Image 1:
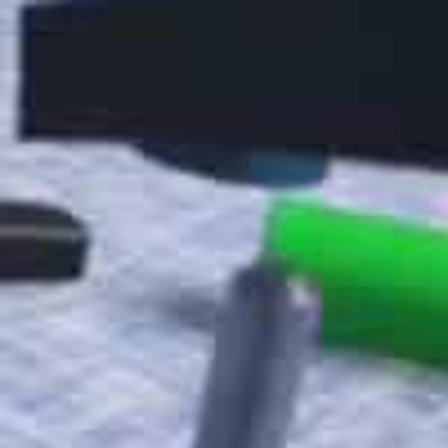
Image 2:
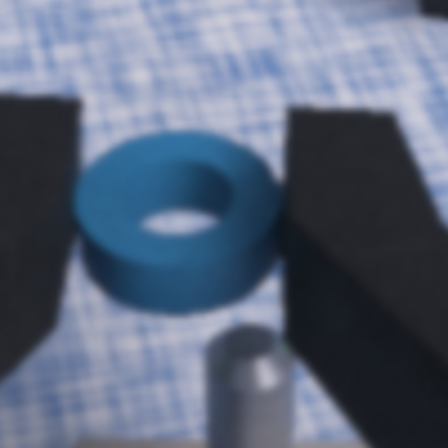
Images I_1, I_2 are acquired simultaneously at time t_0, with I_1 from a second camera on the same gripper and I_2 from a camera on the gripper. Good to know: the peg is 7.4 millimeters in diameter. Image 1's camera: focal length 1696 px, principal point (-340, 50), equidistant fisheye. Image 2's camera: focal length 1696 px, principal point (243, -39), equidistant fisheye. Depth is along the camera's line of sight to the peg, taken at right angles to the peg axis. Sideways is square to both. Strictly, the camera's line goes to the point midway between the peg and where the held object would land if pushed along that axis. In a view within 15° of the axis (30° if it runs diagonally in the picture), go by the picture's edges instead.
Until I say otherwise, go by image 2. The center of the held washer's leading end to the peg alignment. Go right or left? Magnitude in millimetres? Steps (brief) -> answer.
Leading end at (180, 248), peg at (249, 341)
Gap along the axis ≈ 7.8 mm
Pushed straight on, it lands at (182, 318)
Its miss has a component of 66.5 px left
Scale that way ≈ 12.56 px/mm
Offset = 66.5 / 12.56 = 5.3 mm
Answer: right, 5.3 mm
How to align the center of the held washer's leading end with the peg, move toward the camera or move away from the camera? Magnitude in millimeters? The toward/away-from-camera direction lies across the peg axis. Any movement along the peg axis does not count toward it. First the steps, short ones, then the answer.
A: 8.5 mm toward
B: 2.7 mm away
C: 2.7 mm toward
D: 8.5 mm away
Image 2: leading end at (180, 248), peg at (249, 341)
Image 1: leading end at (226, 159), peg at (279, 266)
Let g be the gap along the axis, d the offset away from image 2's camera, and s the offset to the right in image 2
s ≈ -5.3 mm
In image 2 it looks 7.2 mm out along the axis: 0.69 g + 0.73 d + 0.02 s = 7.2
In image 1 it looks 6.8 mm out along the axis: 0.96 g + 0.18 d + 0.21 s = 6.8
Solving: g = 7.7 mm, d = 2.7 mm
Answer: C
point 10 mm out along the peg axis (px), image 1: (305, 138)
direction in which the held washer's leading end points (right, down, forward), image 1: [-0.11, 0.97, 0.21]
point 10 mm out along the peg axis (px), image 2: (249, 250)
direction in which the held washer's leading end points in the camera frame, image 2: [0.00, 0.83, 0.56]
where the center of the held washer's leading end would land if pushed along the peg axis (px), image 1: (206, 259)
